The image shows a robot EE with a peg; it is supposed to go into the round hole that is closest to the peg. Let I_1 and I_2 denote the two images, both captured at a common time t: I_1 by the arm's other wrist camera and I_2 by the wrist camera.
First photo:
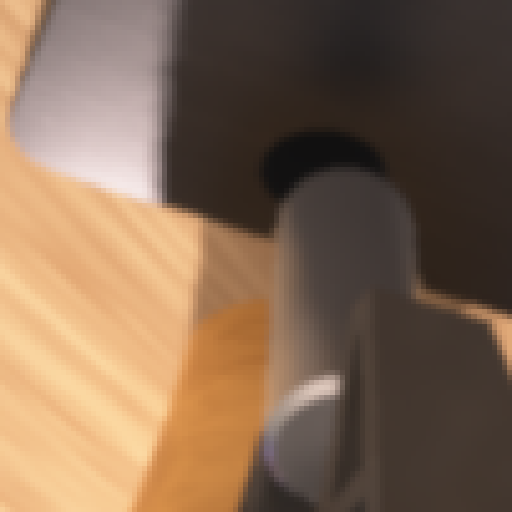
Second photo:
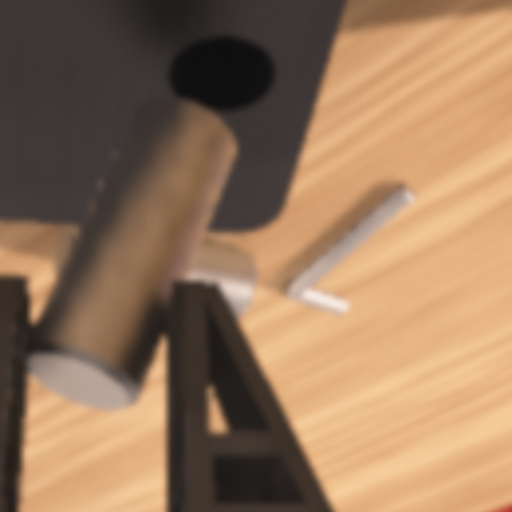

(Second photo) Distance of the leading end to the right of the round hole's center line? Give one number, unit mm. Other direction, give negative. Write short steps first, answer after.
Leading end at (185, 130), round hole at (221, 75)
Gap along the axis ≈ 10.7 mm
Pushed straight in, it lands at (183, 69)
Its miss has a component of 38.6 px left
Scale that way ≈ 7.75 px/mm
Offset = 38.6 / 7.75 = 5.0 mm
=> -5.0

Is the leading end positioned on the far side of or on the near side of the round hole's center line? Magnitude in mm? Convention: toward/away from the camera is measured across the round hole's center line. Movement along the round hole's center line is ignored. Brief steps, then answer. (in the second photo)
The second photo: leading end at (185, 130), round hole at (221, 75)
The first photo: leading end at (344, 224), round hole at (323, 174)
Let g be the gap along the axis, d the offset away from the second photo's camera, and s the offset to the right in the second photo
s ≈ -5.0 mm
In the second photo it looks 6.4 mm out along the axis: 0.7 g + 0.72 d + 0.02 s = 6.4
In the first photo it looks 2.5 mm across the axis (right is positive): -0.98 d - 0.22 s = 2.5
Solving: g = 10.8 mm, d = -1.4 mm
=> near side, 1.4 mm

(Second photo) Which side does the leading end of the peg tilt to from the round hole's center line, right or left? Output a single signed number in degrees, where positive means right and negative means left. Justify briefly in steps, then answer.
Leading end at (185, 130)
30 mm back along its center line: (96, 339)
If it were straight, that would be at (191, 343)
The difference has a component of 96.8 px left
At about 9.45 px/mm, that's 96.8 / 9.45 = 10.2 mm
Its back end leans asin(10.2 / 30) = 20° that way, so its leading end points right
=> 20
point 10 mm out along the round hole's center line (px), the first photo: (318, 245)
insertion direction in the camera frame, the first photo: [0.02, -0.80, 0.60]
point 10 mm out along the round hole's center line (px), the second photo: (225, 132)
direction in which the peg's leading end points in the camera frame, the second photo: [0.35, -0.80, 0.49]
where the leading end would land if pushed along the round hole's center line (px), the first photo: (348, 146)

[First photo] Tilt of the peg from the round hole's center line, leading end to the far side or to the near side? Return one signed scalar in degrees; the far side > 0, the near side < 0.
20

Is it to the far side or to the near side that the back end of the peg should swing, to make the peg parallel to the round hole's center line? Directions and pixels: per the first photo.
far side
